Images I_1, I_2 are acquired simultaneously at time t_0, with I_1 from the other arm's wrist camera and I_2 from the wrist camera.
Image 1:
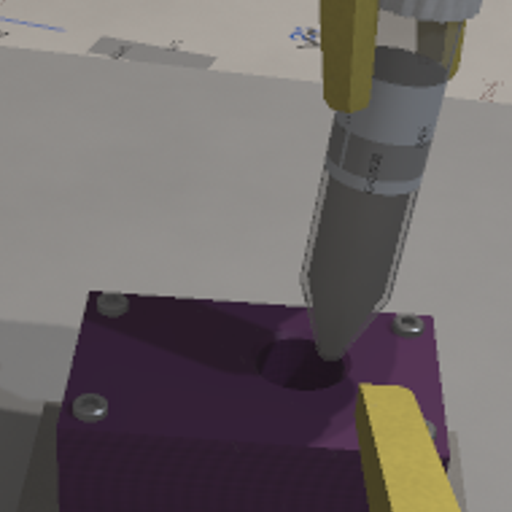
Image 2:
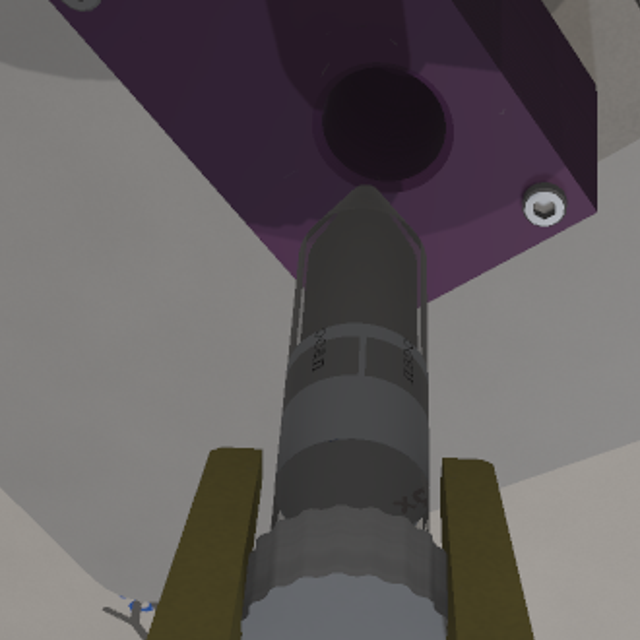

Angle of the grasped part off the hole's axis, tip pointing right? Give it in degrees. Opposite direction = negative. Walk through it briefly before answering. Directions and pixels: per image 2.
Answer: Tip at x=365, y=197
50 mm back along its center line: x=354, y=445
If it were straight, that would be at x=310, y=429
The difference has a component of 47.1 px right
At about 8.85 px/mm, that's 47.1 / 8.85 = 5.3 mm
Its tail end leans asin(5.3 / 50) = 6° that way, so its tip points left
Final answer: -6
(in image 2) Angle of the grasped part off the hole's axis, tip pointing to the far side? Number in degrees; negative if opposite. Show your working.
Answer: If it were straight, the grasped part would be seen about 32° from end-on
It's seen about 34° from end-on
Its tail end leans 34 - 32 = 2° to the far side, so its tip points to the near side
Final answer: -2
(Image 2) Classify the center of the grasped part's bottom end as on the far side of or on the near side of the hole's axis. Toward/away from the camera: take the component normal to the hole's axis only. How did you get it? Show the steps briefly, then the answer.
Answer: Image 2: tip at x=365, y=197, hole at x=382, y=130
Image 1: tip at x=329, y=355, hole at x=300, y=359
Let g be the gap along the axis, d the offset away from image 2's camera, and s the offset to the right in image 2
s ≈ -0.1 mm
In image 2 it looks 9.5 mm out along the axis: 0.48 g + 0.88 d = 9.5
In image 1 it looks 1.3 mm out along the axis: 0.81 g - 0.42 d + 0.41 s = 1.3
Solving: g = 5.7 mm, d = 7.7 mm
Final answer: far side
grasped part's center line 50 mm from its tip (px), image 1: x=387, y=109
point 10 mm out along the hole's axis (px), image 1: x=305, y=317
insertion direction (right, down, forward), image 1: [-0.05, 0.78, 0.62]
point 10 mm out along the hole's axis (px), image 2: x=374, y=166
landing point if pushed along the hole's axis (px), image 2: x=370, y=177
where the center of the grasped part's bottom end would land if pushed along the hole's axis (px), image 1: x=326, y=379
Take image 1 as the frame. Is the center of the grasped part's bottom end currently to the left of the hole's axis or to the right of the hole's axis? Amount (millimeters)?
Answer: right, 5.4 mm
